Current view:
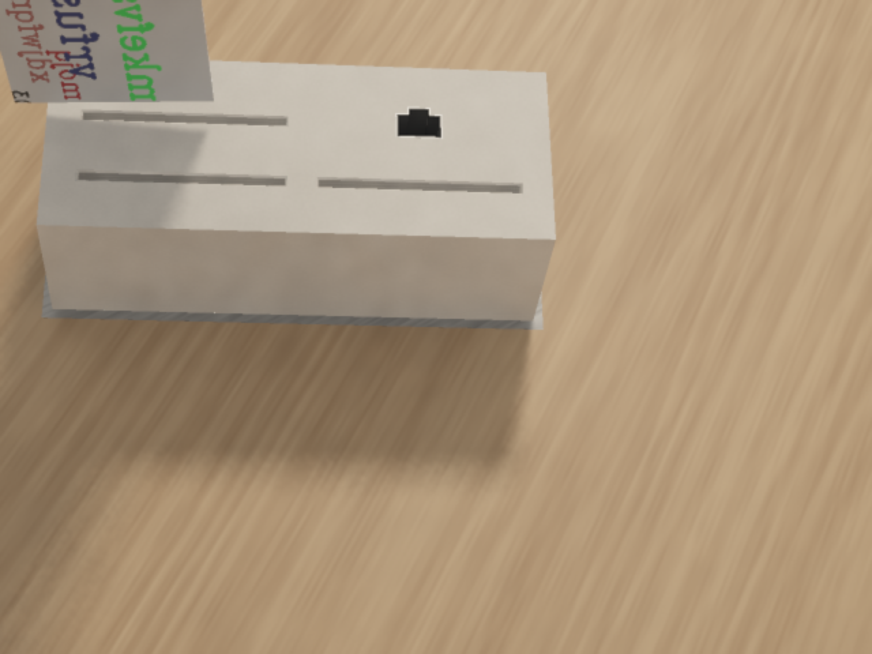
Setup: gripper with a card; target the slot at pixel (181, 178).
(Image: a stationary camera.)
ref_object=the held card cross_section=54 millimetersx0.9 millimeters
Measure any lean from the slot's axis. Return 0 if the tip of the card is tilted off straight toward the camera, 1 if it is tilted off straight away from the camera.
0
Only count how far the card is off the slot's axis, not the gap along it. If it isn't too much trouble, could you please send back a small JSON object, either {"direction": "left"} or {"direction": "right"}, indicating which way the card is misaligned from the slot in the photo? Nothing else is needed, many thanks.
{"direction": "left"}
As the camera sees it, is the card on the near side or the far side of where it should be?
the far side
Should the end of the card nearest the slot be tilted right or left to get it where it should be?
left
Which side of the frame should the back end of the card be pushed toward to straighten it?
Right
